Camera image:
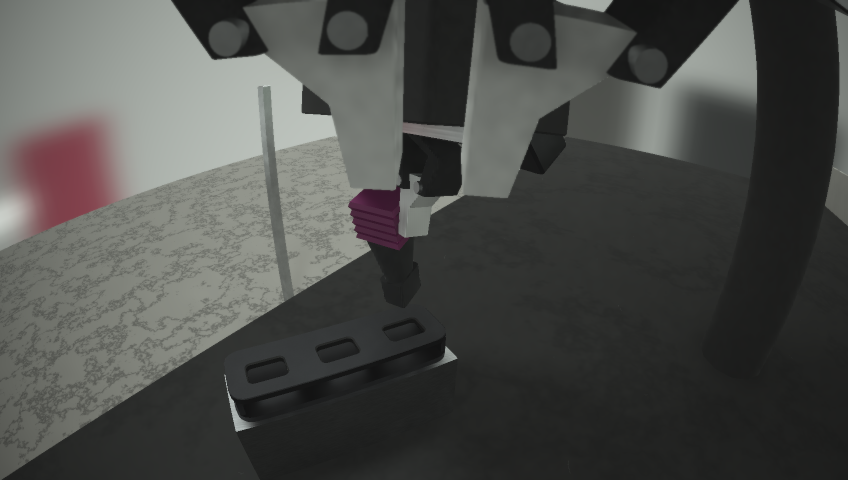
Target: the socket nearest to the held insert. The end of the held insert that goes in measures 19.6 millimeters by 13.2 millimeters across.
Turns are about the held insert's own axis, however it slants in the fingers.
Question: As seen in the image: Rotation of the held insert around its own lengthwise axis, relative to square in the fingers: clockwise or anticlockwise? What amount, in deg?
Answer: anticlockwise, 29°
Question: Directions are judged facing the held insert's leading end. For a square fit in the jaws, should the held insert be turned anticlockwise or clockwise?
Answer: anticlockwise
